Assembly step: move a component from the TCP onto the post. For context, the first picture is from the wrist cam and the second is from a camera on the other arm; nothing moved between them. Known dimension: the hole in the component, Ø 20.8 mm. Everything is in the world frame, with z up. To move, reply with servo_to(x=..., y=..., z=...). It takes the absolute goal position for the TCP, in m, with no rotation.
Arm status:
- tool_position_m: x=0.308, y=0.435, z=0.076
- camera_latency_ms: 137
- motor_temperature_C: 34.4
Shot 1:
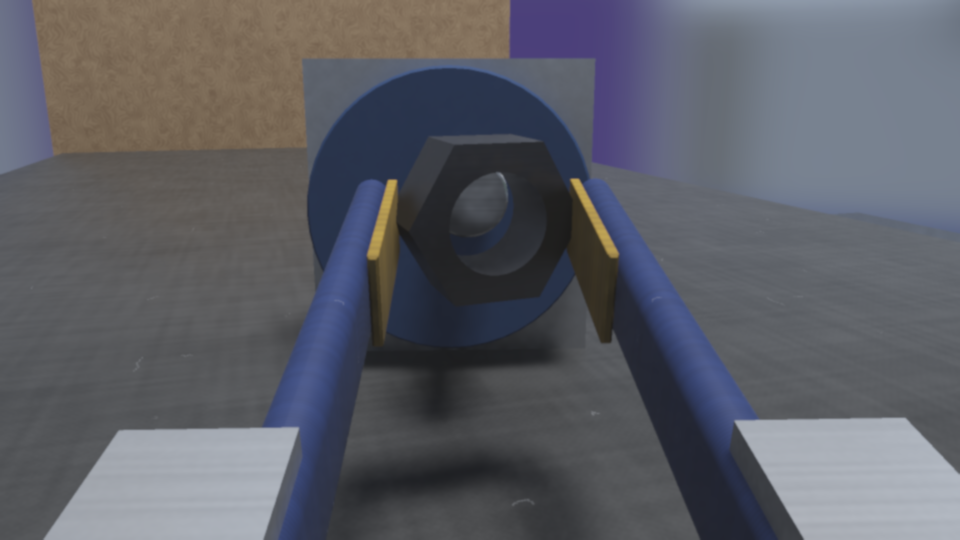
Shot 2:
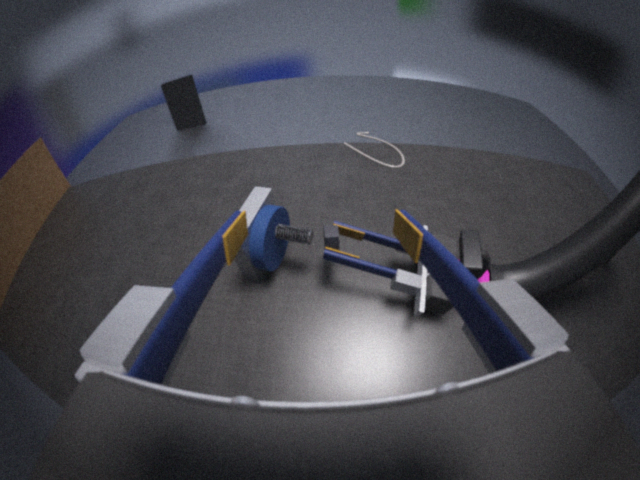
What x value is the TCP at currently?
0.308 m
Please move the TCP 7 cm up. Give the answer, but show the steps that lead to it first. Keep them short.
Now at x=0.308, y=0.435, z=0.076
Move by x=0.000, y=0.000, z=0.070
x: 0.308 + 0.000 = 0.308
y: 0.435 + 0.000 = 0.435
z: 0.076 + 0.070 = 0.146
Answer: servo_to(x=0.308, y=0.435, z=0.146)
